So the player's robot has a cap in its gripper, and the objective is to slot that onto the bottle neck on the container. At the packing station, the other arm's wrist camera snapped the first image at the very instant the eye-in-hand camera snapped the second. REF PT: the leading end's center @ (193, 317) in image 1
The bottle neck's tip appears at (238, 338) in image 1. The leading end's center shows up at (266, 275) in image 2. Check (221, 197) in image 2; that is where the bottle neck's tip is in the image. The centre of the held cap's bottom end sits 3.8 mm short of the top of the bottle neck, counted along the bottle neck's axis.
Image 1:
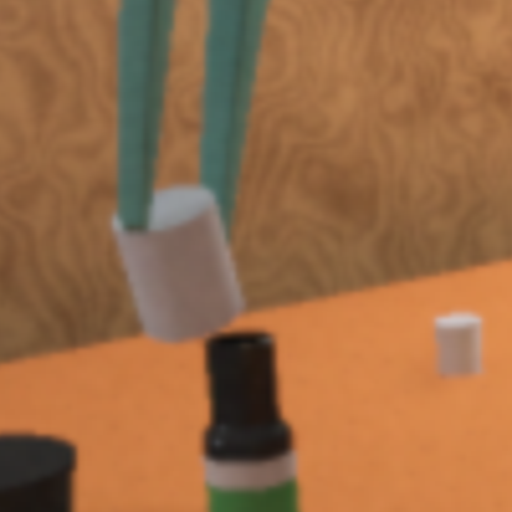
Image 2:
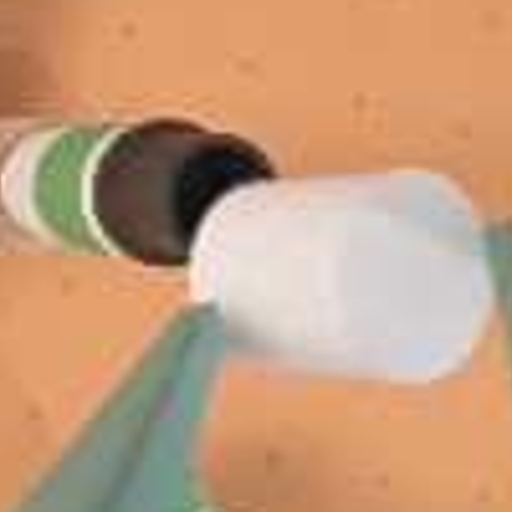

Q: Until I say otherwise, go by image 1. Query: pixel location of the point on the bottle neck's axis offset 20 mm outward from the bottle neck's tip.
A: (229, 228)
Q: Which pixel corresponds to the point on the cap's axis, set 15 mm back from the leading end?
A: (173, 244)
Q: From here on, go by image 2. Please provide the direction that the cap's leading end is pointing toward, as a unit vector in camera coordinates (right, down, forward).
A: [-0.62, 0.01, 0.78]
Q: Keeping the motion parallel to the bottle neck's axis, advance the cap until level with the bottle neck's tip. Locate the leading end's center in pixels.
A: (253, 272)
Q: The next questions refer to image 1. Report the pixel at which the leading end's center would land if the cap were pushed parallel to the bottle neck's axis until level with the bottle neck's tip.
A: (195, 338)
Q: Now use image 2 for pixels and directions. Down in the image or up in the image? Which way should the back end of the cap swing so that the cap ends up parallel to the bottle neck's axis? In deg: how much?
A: 6.3 degrees down
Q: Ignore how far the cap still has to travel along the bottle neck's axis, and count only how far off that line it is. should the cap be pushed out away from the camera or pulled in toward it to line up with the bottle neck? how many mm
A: pulled in toward the camera, 4.6 mm
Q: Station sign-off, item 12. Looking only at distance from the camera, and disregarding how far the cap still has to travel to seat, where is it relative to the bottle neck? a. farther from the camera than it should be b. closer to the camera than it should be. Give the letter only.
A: a
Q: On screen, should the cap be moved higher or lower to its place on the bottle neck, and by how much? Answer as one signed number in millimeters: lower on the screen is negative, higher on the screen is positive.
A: +7.1 mm
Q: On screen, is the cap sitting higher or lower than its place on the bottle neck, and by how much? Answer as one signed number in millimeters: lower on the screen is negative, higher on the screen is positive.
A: -7.1 mm
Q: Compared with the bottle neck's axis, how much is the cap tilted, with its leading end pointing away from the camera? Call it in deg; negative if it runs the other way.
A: -16.0
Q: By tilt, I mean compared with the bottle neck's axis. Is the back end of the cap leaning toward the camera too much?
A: No
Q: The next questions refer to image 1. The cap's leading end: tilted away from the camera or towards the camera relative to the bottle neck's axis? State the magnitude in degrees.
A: 14.4 degrees away
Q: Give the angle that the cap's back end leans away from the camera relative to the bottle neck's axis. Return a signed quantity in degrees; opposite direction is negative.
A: -14.4
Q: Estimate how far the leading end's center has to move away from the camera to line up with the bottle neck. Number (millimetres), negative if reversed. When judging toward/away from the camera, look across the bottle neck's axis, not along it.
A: -3.2
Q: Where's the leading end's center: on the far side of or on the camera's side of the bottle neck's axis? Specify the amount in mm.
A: 3.2 mm to the far side
